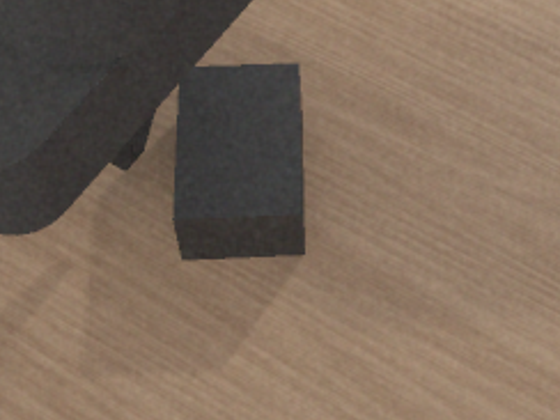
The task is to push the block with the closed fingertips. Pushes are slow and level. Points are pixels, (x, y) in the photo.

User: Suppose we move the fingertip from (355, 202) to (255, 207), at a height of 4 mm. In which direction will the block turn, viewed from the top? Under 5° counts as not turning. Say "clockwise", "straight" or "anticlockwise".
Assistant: clockwise
